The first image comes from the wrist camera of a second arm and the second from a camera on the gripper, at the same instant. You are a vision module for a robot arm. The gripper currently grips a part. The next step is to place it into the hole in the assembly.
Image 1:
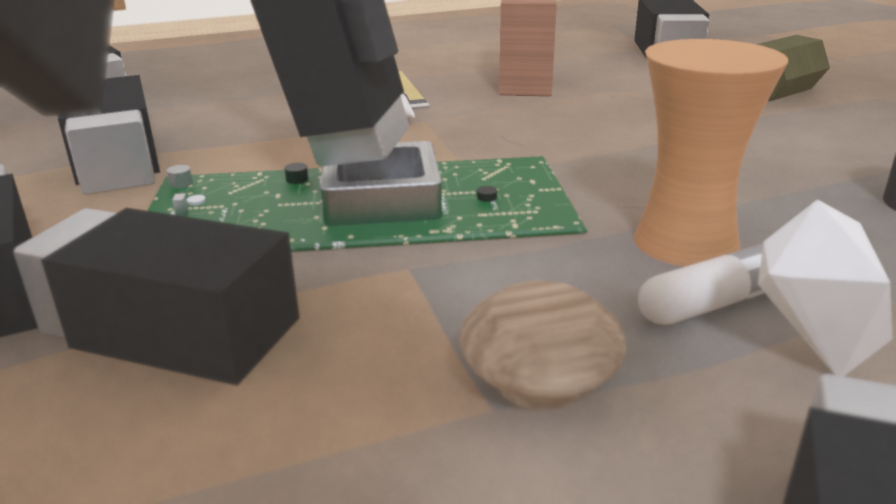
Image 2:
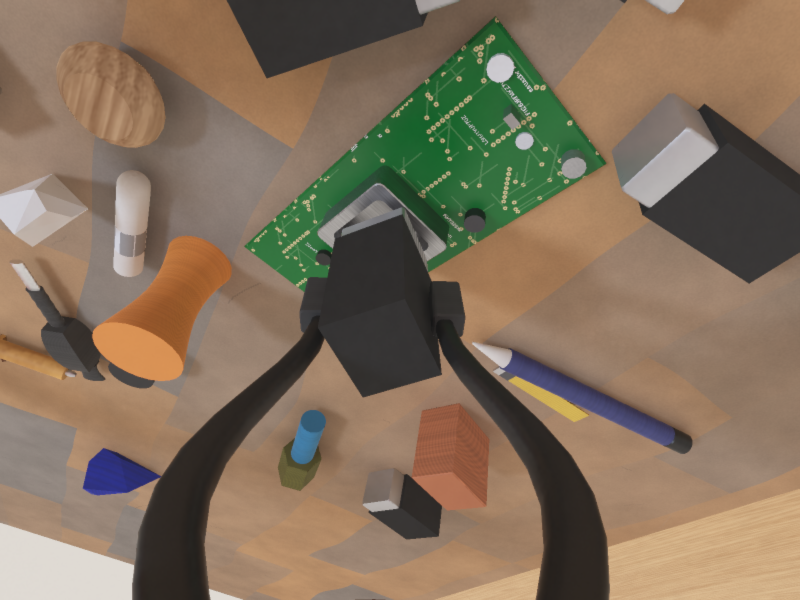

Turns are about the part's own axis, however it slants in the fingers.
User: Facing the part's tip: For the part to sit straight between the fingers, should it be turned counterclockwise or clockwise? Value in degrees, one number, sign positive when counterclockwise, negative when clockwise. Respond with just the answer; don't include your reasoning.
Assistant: 24.2
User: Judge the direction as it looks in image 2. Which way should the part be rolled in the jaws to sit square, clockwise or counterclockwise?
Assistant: Clockwise
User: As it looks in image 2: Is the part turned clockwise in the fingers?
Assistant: No
